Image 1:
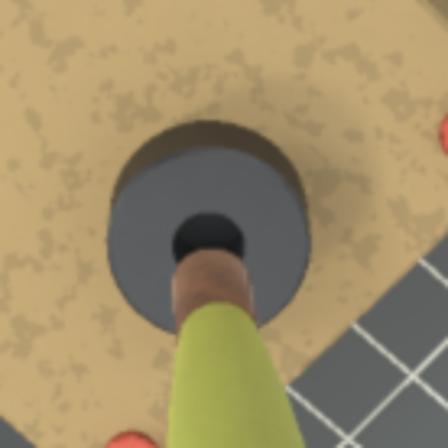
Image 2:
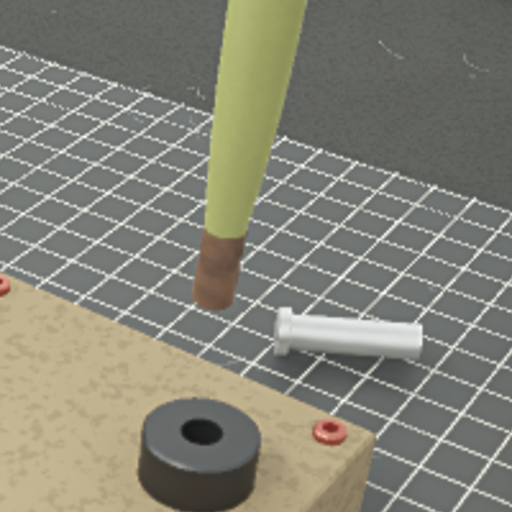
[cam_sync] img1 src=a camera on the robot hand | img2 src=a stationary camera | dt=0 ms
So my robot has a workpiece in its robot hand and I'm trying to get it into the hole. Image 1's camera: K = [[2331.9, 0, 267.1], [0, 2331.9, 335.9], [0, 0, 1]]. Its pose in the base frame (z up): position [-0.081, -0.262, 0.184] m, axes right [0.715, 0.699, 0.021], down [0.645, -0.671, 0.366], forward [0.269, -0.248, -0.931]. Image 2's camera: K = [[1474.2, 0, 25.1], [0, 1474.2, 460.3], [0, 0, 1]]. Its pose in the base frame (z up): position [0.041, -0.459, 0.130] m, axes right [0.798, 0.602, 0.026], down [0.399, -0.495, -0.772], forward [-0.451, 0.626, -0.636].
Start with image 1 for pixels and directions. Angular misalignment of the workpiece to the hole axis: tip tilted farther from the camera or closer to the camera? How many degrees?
0°

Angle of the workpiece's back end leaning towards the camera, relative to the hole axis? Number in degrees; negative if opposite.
0

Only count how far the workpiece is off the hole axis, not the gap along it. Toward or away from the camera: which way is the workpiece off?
Toward the camera

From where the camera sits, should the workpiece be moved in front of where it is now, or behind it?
behind

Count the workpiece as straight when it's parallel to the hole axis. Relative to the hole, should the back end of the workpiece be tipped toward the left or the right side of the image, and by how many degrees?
Toward the left side, 3 degrees

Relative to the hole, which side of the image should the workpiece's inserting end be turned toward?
Right

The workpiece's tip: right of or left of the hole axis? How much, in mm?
Right, 0.2 mm
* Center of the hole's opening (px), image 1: (208, 247)
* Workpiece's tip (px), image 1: (210, 284)
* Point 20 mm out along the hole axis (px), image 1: (208, 333)
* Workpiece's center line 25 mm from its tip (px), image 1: (229, 416)
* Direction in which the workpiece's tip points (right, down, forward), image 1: [-0.07, -0.36, 0.93]
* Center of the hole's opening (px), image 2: (201, 431)
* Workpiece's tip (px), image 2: (212, 299)
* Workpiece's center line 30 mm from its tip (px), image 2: (249, 97)
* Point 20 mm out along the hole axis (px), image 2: (216, 316)
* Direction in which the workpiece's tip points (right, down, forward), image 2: [-0.08, 0.77, 0.63]
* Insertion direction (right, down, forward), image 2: [-0.03, 0.77, 0.64]
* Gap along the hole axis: 20.1 mm
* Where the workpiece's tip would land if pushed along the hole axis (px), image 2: (197, 414)
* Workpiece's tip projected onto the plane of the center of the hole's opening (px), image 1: (211, 201)
